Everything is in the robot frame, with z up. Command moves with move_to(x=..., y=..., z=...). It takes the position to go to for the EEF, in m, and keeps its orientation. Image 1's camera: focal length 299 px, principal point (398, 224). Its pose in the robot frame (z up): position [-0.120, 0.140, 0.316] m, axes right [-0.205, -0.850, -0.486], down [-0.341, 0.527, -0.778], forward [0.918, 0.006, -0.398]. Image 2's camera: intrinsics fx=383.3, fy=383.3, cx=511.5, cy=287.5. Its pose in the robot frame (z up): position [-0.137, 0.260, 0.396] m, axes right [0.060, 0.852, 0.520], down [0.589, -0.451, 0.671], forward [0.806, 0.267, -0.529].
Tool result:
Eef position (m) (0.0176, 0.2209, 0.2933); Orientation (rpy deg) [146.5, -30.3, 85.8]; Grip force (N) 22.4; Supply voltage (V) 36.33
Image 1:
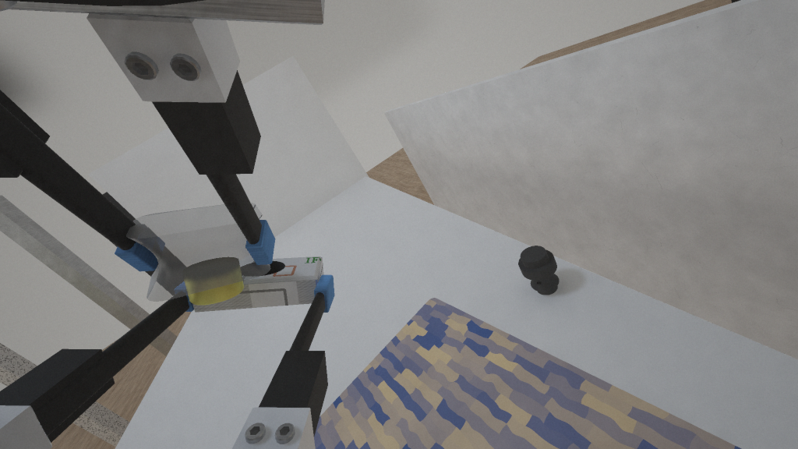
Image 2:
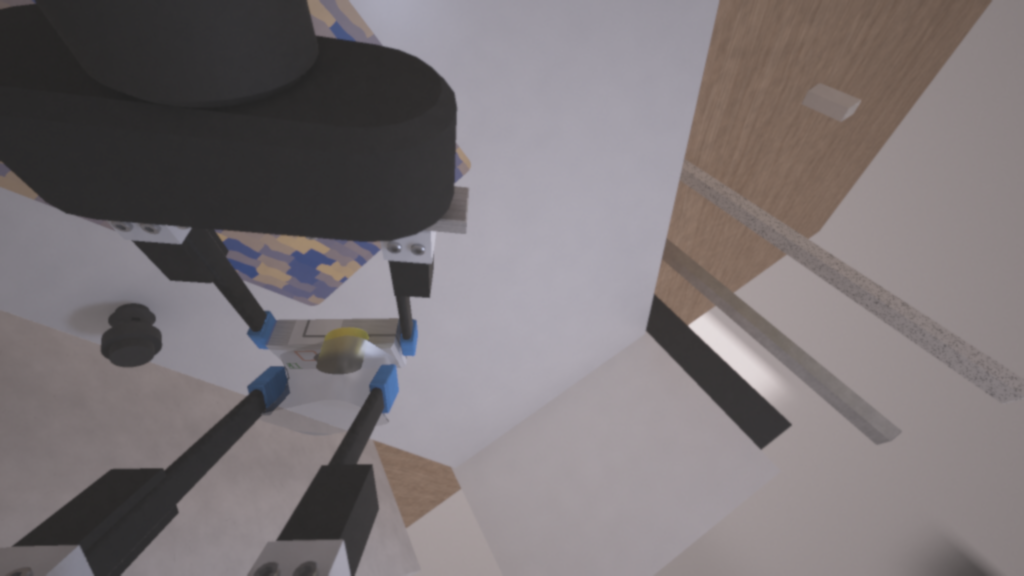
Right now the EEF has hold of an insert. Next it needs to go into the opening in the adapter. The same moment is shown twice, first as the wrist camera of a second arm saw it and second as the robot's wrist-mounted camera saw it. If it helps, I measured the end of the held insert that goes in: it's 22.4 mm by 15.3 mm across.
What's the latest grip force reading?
22.4 N
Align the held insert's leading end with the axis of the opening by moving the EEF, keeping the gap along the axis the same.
move_to(x=0.0416, y=0.2085, z=0.2860)
